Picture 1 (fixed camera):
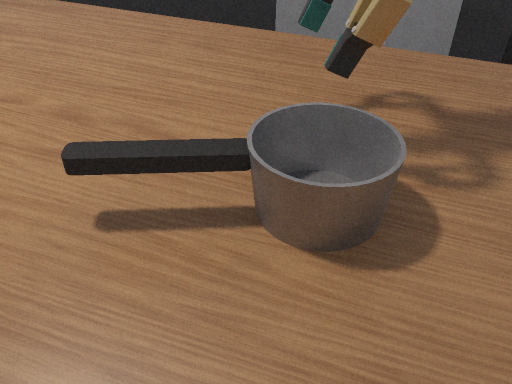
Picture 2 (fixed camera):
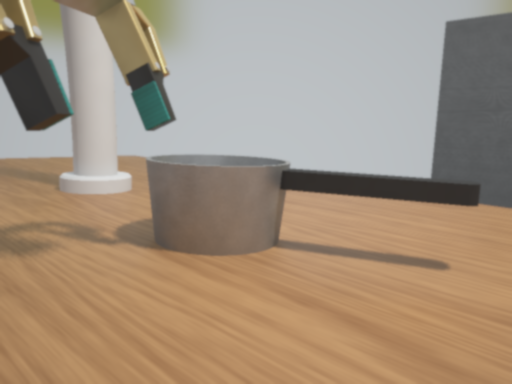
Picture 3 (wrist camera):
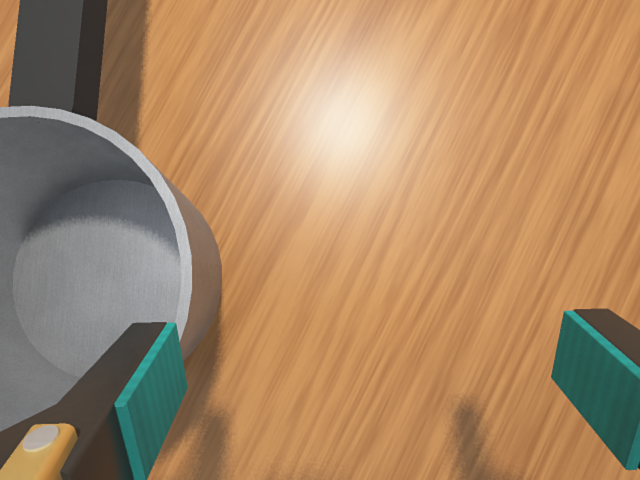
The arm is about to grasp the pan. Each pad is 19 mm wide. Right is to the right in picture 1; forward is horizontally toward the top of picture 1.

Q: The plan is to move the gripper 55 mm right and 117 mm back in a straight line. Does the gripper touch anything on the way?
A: No
